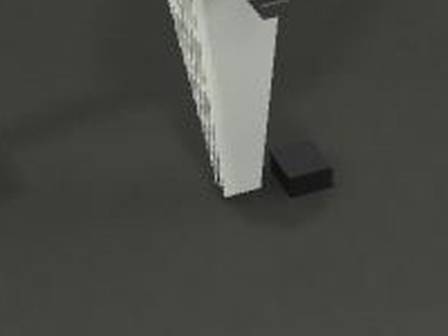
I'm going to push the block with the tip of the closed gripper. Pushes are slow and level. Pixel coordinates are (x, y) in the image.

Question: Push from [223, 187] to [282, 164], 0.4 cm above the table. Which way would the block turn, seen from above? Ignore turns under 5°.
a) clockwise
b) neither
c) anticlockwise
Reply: a
